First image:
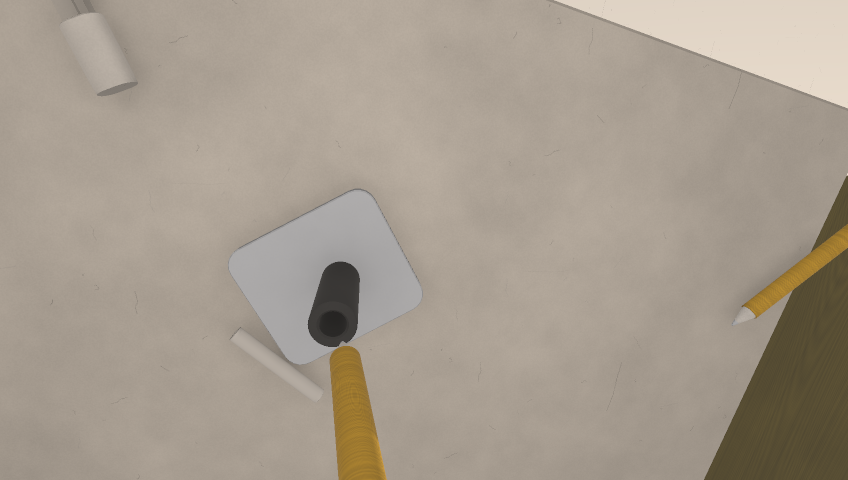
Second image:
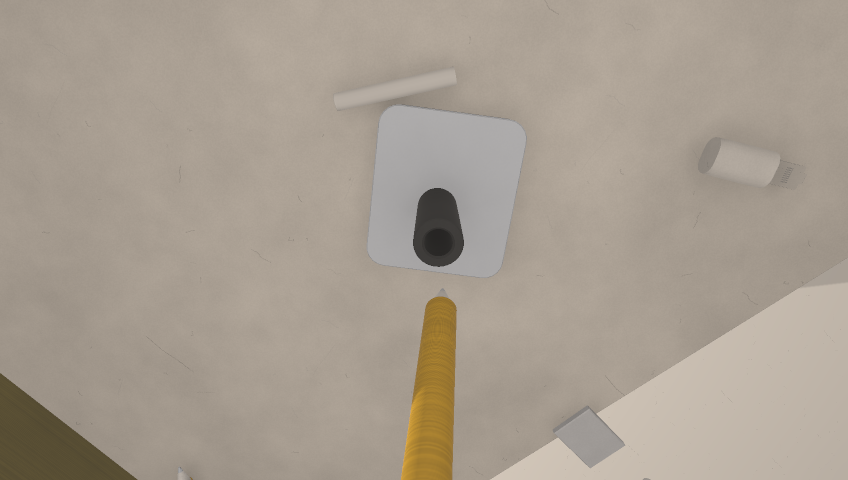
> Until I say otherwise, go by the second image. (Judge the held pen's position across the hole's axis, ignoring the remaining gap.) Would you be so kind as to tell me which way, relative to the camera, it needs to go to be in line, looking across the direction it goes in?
Toward the camera
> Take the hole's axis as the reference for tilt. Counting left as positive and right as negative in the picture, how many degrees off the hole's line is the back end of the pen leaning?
4°
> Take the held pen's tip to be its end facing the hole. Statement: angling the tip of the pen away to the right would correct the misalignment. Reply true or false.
false
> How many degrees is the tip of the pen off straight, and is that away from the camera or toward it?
5°, toward the camera
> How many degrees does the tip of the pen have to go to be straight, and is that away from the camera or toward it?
5°, away from the camera
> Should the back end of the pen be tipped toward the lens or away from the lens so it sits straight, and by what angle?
Toward the lens, 5°
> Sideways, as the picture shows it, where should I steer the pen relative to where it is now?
Further left
